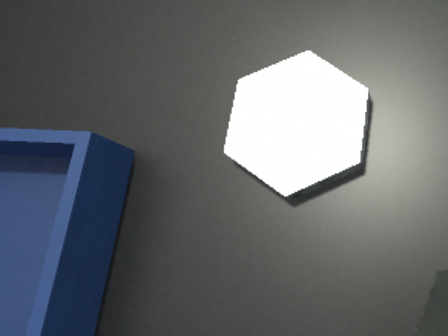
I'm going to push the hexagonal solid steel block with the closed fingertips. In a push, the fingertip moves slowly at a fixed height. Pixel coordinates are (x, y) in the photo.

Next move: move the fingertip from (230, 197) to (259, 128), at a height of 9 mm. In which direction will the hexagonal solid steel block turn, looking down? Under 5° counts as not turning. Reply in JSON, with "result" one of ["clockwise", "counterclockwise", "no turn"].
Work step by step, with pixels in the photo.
In the photo, it goes mostly up.
The center of mass is at (300, 123).
The push's line passes left of the center of mass.
Pushing up, left of the center of mass, turns it clockwise.
Answer: {"result": "clockwise"}
